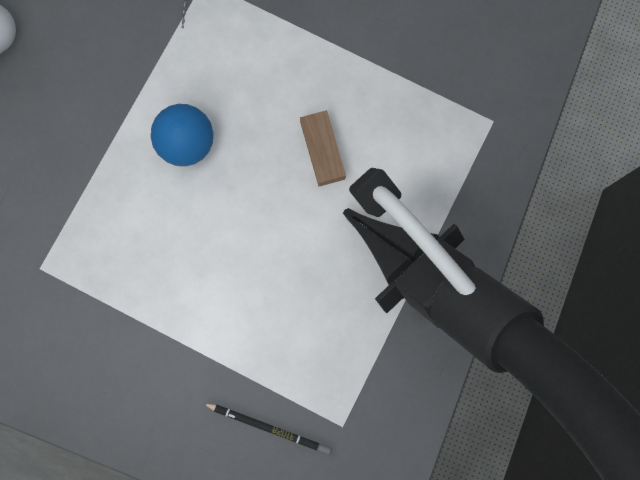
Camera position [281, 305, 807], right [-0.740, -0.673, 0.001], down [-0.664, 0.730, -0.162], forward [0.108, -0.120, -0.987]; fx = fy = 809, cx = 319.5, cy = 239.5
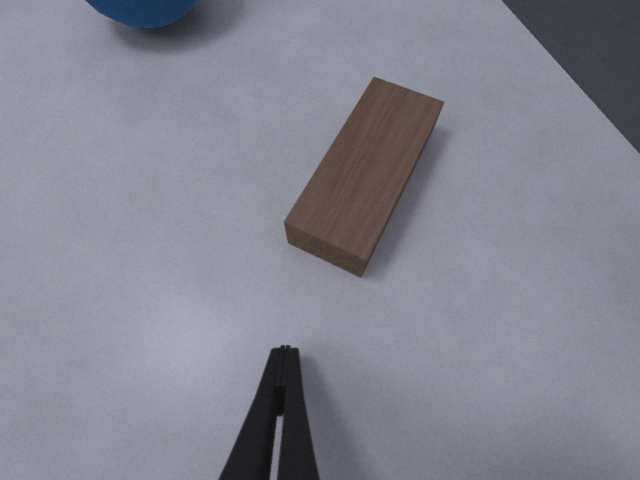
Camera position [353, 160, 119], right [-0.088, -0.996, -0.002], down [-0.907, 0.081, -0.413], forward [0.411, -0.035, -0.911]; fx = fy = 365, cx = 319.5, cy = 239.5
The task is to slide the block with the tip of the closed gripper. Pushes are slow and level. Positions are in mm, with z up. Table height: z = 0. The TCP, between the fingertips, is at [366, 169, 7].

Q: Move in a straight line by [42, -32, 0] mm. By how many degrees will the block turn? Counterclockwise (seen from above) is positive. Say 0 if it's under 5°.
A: 11

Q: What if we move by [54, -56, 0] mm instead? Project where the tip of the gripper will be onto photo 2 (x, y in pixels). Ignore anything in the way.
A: [433, 190]

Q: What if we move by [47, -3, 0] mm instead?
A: [289, 218]
